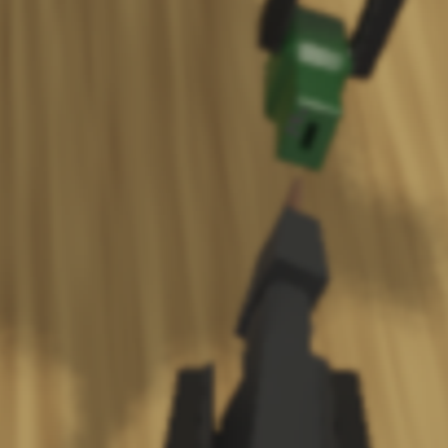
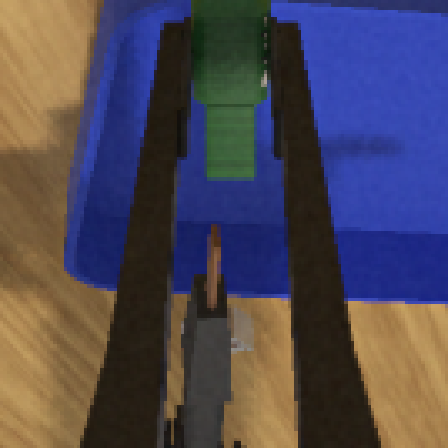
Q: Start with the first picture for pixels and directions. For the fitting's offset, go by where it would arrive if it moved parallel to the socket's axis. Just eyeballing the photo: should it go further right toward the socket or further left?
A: It should go further right.
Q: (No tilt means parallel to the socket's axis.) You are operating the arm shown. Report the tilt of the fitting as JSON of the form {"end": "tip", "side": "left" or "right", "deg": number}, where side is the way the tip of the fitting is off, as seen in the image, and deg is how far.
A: {"end": "tip", "side": "right", "deg": 3.3}
